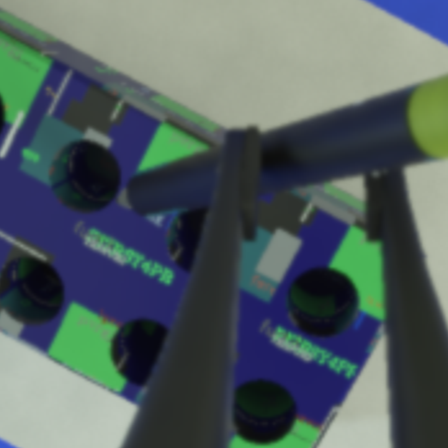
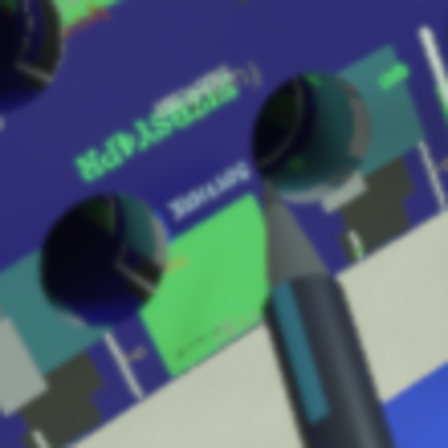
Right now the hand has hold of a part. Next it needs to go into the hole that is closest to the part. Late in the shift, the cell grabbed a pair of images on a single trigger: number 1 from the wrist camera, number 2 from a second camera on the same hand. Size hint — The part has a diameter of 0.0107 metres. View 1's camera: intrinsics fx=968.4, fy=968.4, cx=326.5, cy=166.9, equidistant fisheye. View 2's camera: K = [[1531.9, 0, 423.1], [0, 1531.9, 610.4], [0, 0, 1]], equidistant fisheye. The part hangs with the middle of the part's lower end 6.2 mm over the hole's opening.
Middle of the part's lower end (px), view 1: [117, 201]
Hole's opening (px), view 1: [84, 176]
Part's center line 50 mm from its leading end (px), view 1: [207, 178]
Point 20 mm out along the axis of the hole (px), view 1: [64, 187]
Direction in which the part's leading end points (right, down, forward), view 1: [-0.53, 0.12, 0.84]
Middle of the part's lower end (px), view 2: [266, 184]
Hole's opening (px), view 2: [311, 136]
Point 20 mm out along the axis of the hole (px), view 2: [386, 168]
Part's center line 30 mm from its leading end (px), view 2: [324, 368]
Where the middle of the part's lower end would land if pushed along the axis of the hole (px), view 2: [246, 174]
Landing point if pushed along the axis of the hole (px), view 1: [122, 197]
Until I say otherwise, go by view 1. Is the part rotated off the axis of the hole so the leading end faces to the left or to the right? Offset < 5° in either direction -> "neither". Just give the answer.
Left
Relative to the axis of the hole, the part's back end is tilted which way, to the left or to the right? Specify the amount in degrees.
Right, 32°
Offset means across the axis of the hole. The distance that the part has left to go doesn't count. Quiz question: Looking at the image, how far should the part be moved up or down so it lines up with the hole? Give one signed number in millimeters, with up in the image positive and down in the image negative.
+5.0 mm
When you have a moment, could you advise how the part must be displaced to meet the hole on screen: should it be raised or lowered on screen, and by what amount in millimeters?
Raised, 5.0 mm
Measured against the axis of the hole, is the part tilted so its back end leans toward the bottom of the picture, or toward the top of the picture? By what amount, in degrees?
Up, 12°
